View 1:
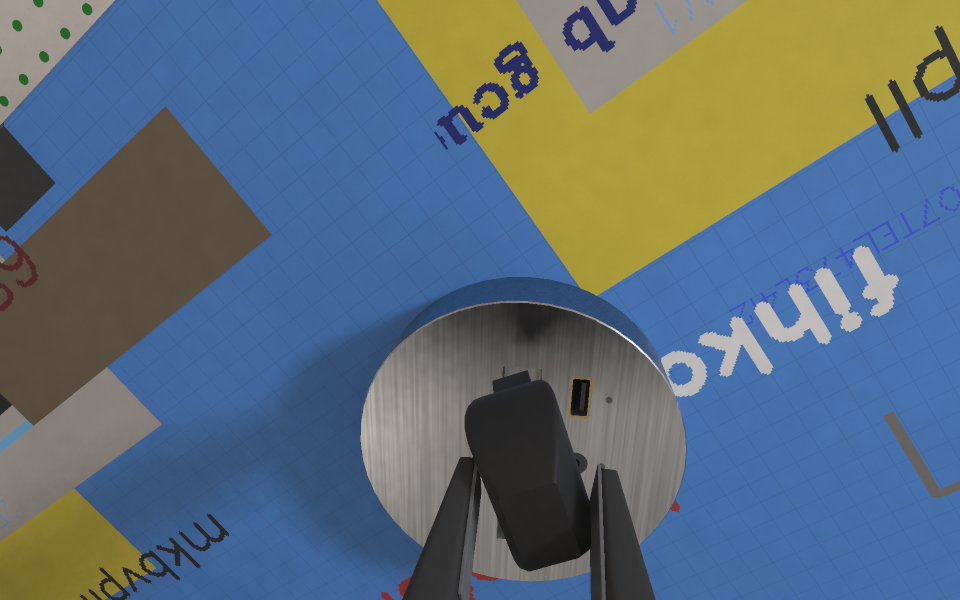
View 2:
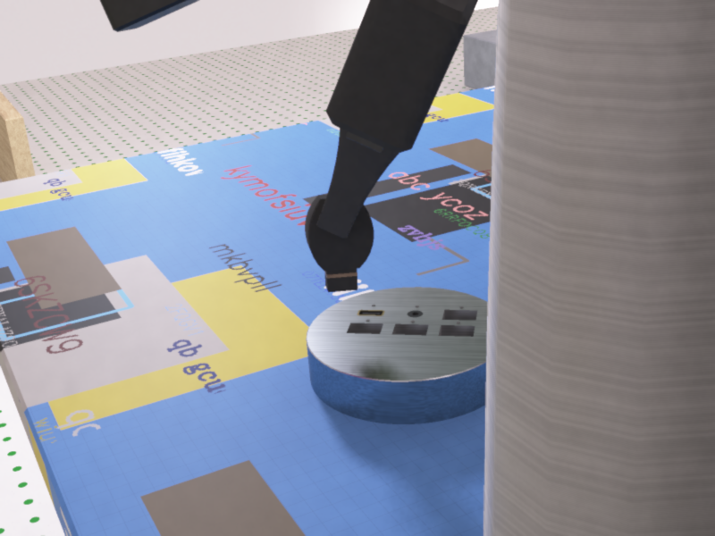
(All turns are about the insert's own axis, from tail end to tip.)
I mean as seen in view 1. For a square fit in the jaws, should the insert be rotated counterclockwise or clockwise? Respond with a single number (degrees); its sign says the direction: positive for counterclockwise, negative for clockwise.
-19

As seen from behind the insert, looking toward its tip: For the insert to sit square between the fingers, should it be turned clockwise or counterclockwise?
Clockwise

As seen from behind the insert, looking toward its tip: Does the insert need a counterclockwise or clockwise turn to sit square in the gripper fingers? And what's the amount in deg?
Clockwise, 19°

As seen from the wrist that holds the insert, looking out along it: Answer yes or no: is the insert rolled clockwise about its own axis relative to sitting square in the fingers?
No

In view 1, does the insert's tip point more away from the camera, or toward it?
Away
